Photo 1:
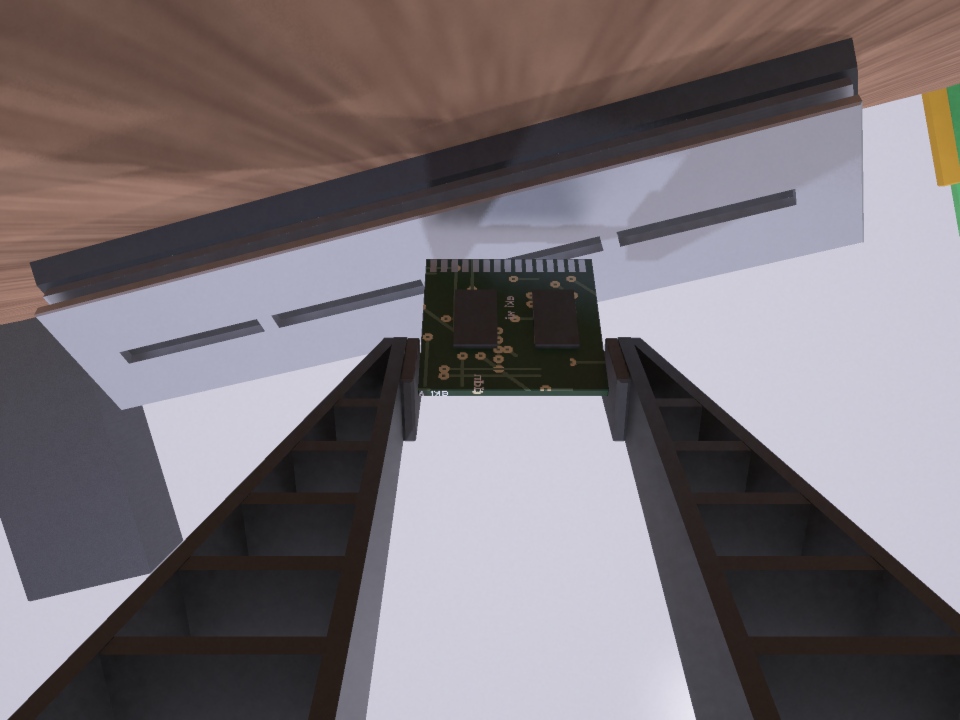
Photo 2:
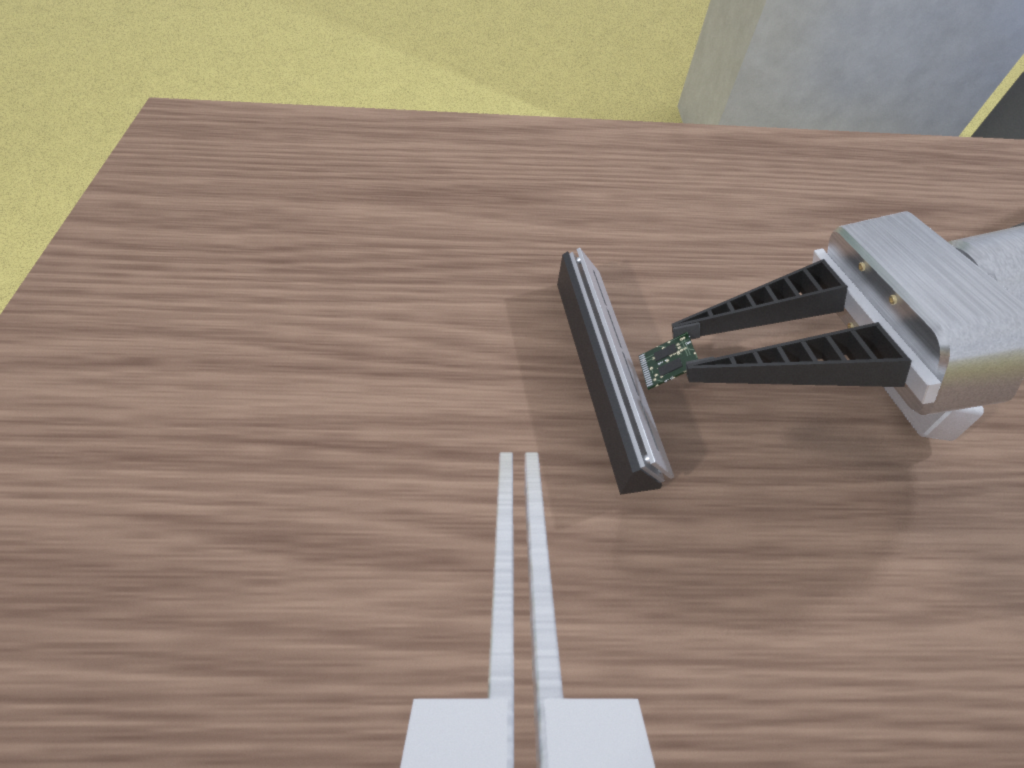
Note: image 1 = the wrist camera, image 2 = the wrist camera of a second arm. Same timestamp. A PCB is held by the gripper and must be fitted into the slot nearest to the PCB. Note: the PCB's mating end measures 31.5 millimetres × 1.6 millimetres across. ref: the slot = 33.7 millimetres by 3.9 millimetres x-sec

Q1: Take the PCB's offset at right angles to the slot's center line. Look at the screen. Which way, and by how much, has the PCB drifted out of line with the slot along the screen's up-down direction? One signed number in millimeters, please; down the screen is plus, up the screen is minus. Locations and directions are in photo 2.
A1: +2.8 mm
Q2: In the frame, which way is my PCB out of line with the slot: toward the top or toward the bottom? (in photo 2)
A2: bottom
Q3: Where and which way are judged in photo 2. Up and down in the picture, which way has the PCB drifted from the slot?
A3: Down
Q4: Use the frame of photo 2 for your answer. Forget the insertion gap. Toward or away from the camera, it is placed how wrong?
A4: Too far away from the camera
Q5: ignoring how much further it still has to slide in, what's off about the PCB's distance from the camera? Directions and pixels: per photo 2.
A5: it's too far
